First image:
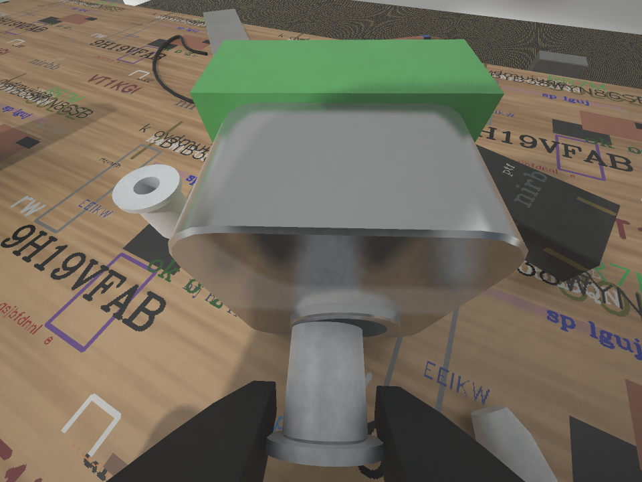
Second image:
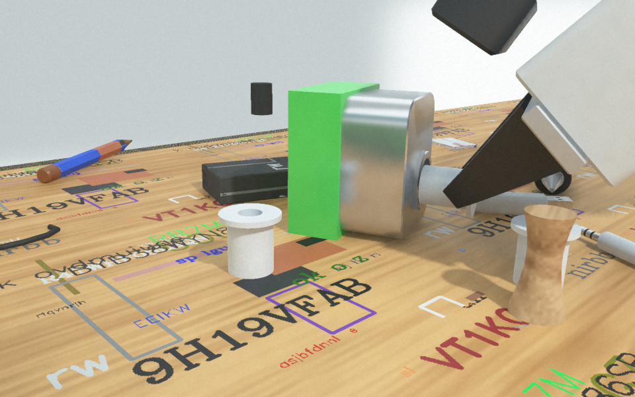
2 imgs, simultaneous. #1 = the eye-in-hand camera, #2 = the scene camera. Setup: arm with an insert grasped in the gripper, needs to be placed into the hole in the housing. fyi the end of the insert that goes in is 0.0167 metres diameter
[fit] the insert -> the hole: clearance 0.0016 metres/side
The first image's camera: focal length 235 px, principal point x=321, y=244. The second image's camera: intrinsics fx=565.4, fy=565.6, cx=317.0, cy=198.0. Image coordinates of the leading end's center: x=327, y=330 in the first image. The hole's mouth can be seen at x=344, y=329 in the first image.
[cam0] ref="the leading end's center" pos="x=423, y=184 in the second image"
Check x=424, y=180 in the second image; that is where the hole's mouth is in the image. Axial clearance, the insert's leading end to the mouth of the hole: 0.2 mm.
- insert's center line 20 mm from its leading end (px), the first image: x=324, y=437
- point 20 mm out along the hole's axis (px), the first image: x=345, y=437
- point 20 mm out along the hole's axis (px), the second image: x=471, y=186
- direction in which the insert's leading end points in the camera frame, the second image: [-0.92, -0.13, 0.37]
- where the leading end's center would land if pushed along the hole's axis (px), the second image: x=422, y=184
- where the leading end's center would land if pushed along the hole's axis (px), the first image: x=327, y=329
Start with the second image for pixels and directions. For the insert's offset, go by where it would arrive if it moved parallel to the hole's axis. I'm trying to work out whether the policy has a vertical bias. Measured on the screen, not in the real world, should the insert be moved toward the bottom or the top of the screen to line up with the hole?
Top
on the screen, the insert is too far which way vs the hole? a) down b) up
a
